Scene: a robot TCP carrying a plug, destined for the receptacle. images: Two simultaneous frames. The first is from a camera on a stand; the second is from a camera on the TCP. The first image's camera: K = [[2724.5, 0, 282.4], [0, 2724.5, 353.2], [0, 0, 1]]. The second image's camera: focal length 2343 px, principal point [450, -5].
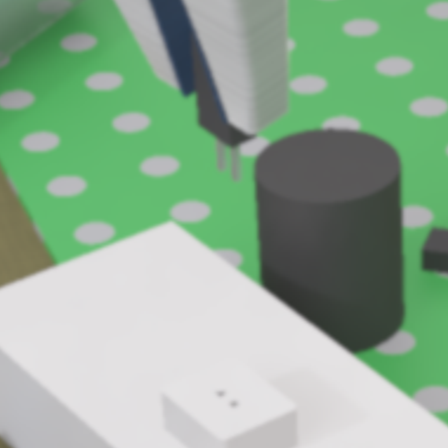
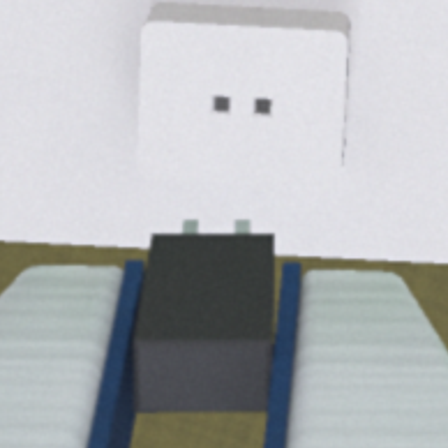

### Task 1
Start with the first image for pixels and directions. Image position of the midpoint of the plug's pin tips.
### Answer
[229, 174]

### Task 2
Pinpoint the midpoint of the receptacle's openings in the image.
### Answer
[228, 397]

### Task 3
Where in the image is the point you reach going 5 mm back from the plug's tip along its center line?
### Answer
[227, 145]

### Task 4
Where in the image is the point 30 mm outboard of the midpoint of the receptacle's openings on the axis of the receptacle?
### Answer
[216, 227]

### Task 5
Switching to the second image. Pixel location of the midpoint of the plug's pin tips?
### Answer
[217, 226]

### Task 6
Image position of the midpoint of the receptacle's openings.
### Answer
[241, 105]

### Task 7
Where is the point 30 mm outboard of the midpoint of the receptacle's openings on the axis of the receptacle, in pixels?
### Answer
[210, 217]

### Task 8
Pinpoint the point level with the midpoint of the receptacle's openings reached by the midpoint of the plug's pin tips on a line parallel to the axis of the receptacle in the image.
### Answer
[255, 81]

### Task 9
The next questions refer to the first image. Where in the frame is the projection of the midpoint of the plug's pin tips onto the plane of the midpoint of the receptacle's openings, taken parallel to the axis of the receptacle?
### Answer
[244, 395]

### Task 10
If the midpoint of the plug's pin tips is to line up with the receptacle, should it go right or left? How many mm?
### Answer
Left, 2.5 mm

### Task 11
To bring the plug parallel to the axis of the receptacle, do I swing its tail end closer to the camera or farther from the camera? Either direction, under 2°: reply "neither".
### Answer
Farther

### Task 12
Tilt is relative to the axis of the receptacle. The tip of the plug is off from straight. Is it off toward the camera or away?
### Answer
away

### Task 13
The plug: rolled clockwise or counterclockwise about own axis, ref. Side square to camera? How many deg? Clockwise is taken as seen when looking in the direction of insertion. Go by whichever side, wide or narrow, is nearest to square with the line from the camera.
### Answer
Unclear from this view: probably between 13° counterclockwise and 45° counterclockwise. A closer look or another angle would help.

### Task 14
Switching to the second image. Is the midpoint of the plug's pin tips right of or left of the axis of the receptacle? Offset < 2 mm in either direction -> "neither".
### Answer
neither

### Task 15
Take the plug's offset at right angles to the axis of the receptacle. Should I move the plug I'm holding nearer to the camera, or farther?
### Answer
I should move it farther.

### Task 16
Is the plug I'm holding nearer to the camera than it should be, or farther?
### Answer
It's nearer than it should be.
